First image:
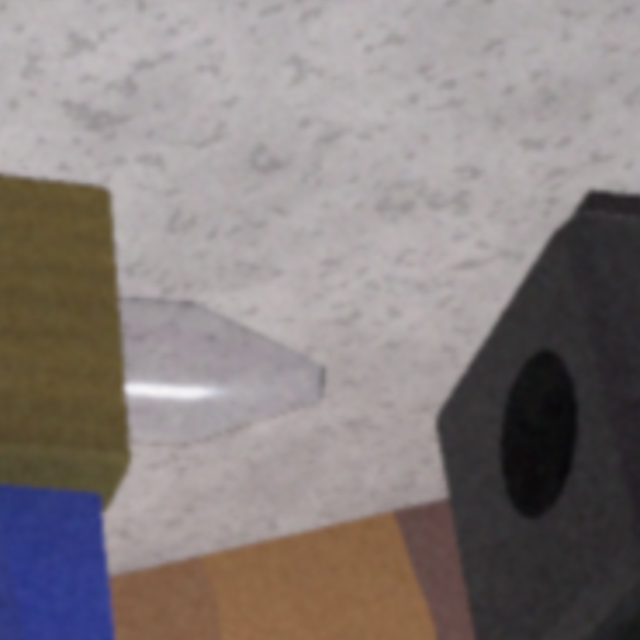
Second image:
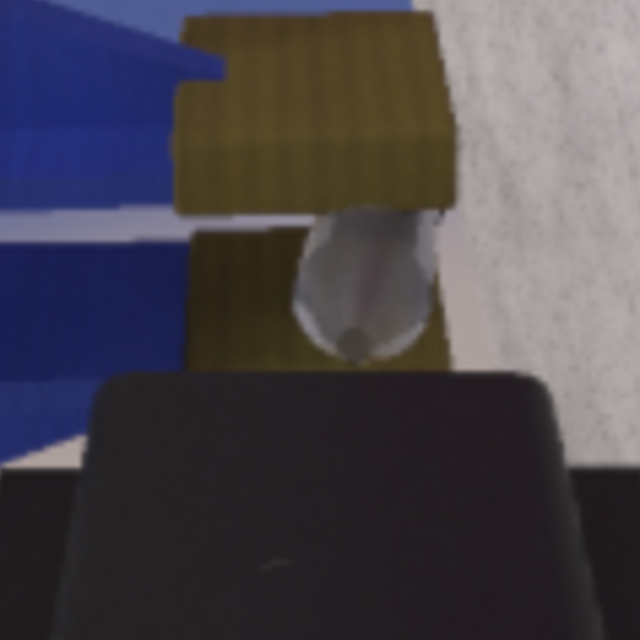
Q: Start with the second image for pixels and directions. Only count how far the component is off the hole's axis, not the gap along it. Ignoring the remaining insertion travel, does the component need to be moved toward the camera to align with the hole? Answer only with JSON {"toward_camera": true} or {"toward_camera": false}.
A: {"toward_camera": false}

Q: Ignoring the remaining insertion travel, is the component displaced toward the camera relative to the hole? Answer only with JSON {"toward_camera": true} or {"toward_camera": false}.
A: {"toward_camera": true}

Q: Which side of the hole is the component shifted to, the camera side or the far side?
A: The camera side, 1 mm.

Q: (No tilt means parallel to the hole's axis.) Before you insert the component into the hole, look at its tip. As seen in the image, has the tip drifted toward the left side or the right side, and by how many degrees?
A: The left side, 5 degrees

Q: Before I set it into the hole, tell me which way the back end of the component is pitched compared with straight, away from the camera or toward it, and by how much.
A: Away from the camera by 10°

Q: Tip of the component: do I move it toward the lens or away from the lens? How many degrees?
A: Away from the lens, 10°

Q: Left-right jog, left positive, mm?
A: 2 mm
